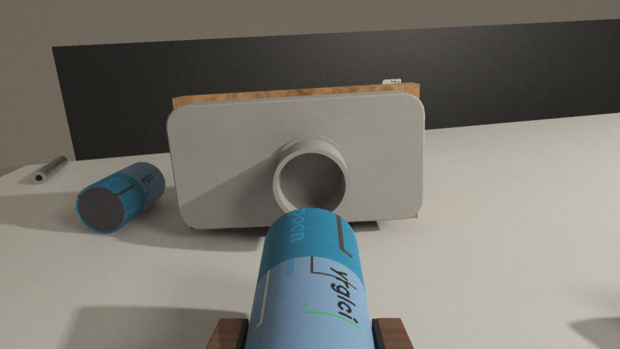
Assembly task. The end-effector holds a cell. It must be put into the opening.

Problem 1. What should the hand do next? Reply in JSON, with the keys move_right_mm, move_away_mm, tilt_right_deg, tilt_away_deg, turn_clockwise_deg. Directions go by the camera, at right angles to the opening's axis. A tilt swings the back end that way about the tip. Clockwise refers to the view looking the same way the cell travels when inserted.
{"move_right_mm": -0.3, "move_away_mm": -5.4, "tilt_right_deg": -1, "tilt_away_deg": -11, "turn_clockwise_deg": 0}
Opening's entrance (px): (311, 186)
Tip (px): (310, 247)
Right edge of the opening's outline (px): (345, 187)
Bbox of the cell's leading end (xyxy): [264, 207, 357, 283]
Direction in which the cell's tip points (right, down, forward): [0.01, -0.43, 0.90]
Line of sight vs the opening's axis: 17 deg
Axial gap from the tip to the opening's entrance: 57.0 mm
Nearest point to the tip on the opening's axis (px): (310, 233)
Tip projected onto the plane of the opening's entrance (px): (311, 196)
